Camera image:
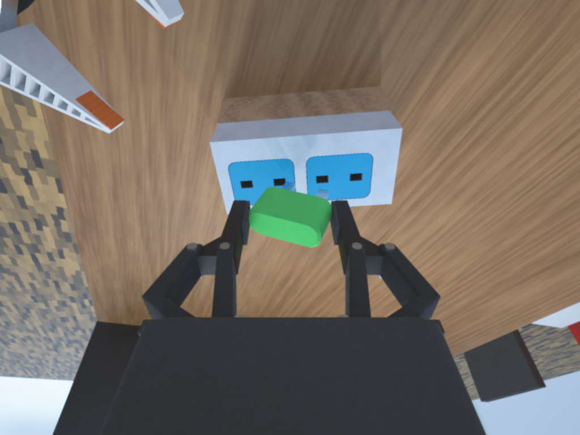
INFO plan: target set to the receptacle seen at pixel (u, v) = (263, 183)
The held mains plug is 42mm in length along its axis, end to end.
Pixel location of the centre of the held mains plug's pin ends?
(307, 187)
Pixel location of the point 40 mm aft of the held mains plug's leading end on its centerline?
(283, 227)
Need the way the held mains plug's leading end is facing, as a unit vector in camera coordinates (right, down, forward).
[0.37, -0.60, 0.71]
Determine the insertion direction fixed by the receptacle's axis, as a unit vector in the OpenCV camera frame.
[0.00, -0.60, 0.80]
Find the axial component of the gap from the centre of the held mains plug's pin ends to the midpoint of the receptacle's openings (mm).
9.6 mm
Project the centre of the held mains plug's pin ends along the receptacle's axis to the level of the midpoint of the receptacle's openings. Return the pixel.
(306, 180)
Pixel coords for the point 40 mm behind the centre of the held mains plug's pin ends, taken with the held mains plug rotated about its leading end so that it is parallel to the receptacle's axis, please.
(311, 228)
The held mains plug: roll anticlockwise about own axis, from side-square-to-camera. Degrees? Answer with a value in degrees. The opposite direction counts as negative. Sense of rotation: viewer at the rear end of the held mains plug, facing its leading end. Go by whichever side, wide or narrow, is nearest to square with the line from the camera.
+24
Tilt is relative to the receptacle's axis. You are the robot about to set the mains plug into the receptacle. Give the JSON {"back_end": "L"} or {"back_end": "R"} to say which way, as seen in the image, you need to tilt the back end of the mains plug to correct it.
{"back_end": "R"}
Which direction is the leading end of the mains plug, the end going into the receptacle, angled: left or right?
right
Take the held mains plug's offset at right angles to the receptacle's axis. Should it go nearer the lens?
No
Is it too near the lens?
Yes
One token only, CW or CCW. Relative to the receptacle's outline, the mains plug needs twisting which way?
CCW
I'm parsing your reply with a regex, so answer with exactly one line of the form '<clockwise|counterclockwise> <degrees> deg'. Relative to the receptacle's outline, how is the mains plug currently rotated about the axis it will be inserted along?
clockwise 4 deg
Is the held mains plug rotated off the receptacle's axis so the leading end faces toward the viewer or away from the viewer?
Toward
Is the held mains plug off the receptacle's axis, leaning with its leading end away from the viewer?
No
